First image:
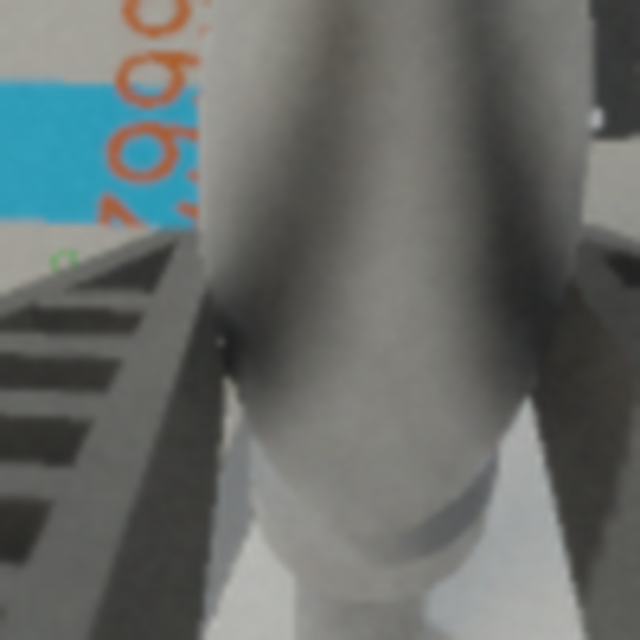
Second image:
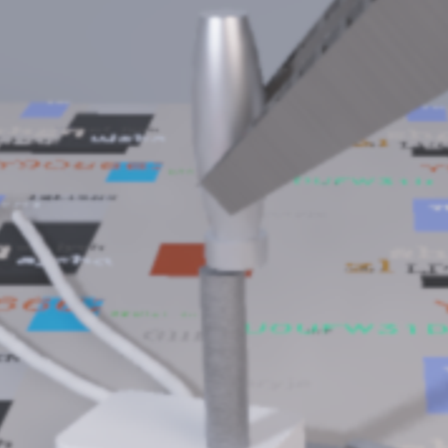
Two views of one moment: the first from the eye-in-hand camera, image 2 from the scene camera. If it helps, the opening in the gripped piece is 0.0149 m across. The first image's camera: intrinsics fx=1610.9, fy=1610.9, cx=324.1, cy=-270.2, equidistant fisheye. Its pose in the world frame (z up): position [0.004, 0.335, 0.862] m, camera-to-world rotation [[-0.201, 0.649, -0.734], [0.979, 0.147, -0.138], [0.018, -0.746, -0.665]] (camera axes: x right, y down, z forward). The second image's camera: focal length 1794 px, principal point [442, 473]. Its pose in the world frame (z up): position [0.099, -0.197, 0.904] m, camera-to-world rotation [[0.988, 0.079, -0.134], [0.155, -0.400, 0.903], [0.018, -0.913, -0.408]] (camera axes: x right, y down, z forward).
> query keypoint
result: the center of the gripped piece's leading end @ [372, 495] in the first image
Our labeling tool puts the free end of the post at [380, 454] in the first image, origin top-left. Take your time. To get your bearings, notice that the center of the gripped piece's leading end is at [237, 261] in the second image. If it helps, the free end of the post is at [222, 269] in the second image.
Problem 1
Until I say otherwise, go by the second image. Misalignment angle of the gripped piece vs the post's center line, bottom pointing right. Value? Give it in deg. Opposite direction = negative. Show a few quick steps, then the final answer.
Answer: Bottom at [237, 261]
50 mm back along its center line: [228, 103]
If it were straight, that would be at [232, 102]
The difference has a component of 4.3 px left
At about 3.31 px/mm, that's 4.3 / 3.31 = 1.3 mm
Its tail end leans asin(1.3 / 50) = 1° that way, so its bottom points right
=> 1
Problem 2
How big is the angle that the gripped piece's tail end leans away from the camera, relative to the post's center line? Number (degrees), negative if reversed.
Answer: -1
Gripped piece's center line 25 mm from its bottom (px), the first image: [380, 362]
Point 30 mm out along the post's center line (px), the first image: [400, 295]
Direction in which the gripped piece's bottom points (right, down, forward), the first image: [0.00, 0.76, 0.65]
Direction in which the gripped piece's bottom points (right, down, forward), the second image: [0.01, 0.91, 0.43]
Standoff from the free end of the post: 2.9 mm
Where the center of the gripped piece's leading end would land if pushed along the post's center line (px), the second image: [237, 270]
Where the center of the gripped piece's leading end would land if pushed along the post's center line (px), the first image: [370, 507]
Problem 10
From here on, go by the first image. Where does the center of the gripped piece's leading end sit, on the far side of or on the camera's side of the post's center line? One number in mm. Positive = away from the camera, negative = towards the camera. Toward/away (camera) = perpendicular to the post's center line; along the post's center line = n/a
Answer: -5.1
